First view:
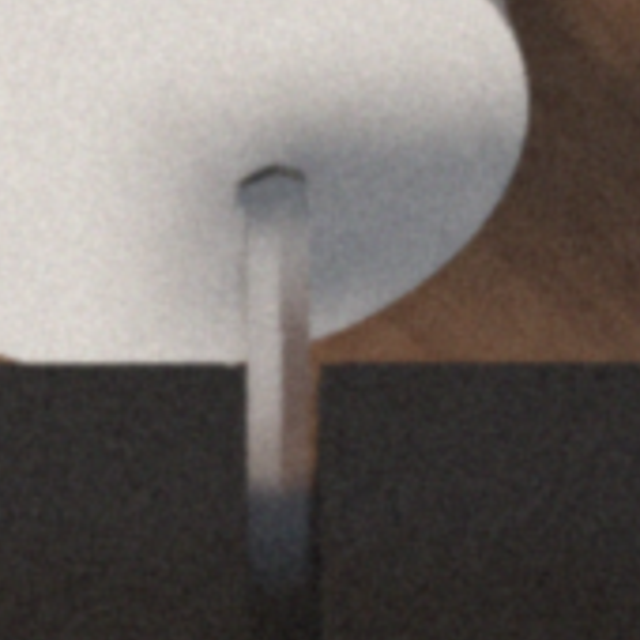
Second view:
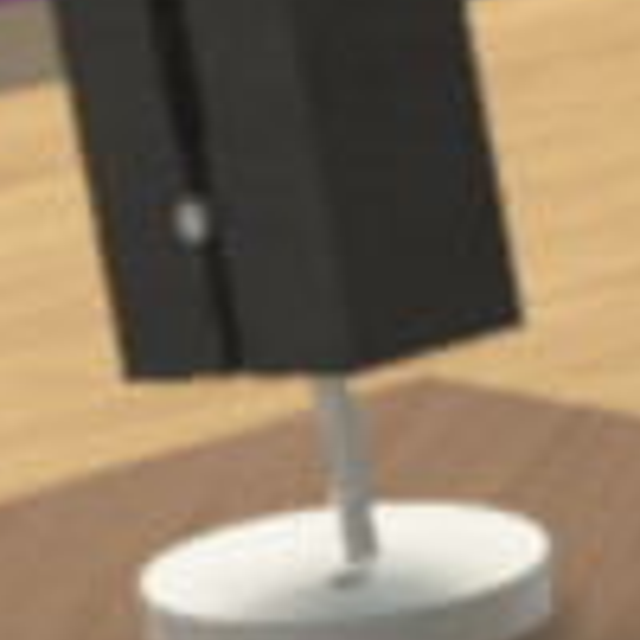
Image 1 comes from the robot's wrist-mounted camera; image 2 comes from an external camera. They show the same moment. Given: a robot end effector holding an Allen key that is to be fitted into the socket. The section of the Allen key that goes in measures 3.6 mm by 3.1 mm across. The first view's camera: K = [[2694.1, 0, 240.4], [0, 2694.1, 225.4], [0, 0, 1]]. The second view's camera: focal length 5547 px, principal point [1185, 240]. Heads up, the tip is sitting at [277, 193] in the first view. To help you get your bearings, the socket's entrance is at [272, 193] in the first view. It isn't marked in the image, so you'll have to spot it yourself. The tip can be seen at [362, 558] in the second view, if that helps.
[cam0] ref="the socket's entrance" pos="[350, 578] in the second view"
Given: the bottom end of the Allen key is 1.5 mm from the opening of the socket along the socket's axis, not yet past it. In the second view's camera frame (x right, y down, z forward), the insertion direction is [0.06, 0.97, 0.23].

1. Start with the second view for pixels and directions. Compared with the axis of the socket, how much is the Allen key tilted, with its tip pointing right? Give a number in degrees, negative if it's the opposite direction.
5
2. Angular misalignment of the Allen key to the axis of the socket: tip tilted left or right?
right
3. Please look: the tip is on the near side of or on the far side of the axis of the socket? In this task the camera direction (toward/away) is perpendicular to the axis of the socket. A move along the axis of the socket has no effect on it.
far side
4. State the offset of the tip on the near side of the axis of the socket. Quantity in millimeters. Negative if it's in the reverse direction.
-1.0
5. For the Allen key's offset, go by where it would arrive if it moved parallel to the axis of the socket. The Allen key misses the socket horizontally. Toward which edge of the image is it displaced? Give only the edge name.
right
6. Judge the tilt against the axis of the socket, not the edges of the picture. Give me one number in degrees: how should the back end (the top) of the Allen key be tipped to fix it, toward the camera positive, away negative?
+7°
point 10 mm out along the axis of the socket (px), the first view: [302, 339]
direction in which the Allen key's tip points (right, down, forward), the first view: [0.00, -0.76, 0.65]
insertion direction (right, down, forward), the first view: [-0.15, -0.76, 0.64]
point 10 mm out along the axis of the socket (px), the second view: [340, 471]
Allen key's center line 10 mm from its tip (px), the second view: [342, 450]
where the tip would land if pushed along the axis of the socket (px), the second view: [364, 573]
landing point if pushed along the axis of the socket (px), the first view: [273, 173]
